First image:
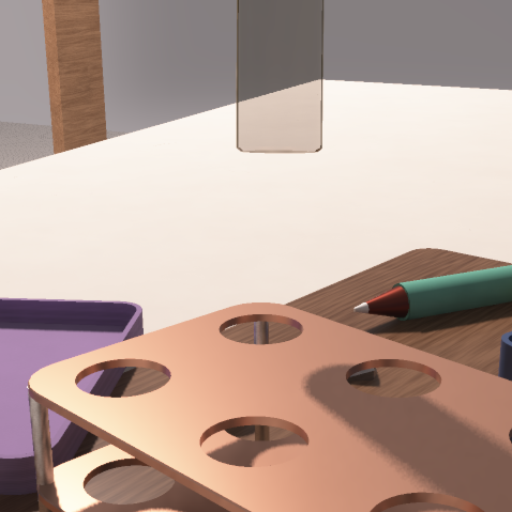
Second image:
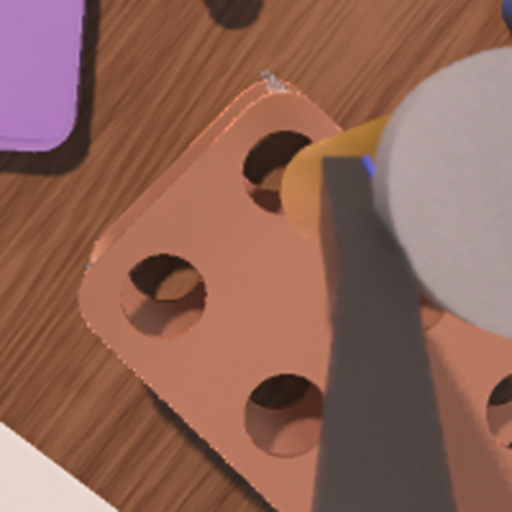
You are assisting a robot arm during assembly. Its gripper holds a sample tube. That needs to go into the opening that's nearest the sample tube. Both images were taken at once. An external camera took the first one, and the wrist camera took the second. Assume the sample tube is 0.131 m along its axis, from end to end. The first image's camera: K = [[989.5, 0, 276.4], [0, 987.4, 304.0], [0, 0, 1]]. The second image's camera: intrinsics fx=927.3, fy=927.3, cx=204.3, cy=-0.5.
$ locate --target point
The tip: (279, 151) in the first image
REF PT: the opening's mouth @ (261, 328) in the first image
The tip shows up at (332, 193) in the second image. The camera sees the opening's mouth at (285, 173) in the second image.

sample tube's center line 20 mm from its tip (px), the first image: (279, 83)
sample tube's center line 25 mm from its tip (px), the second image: (350, 192)
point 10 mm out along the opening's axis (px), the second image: (289, 180)
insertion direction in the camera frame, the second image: [-0.02, -0.02, 1.00]
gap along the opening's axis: 54.1 mm
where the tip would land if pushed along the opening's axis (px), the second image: (304, 152)
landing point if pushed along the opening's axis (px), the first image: (279, 321)
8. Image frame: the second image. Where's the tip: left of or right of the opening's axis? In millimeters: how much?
5.6 mm right
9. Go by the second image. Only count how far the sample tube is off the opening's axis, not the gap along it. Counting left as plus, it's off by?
-5.6 mm
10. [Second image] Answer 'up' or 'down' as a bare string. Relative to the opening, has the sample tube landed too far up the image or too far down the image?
up
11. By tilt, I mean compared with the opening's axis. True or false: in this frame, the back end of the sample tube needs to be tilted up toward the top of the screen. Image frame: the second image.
False
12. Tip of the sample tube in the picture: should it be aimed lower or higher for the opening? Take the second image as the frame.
higher
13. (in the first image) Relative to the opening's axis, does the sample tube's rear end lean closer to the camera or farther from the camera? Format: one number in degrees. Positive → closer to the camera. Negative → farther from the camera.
-13.2
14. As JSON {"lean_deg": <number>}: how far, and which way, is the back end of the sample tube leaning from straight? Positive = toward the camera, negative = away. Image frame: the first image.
{"lean_deg": -13.2}
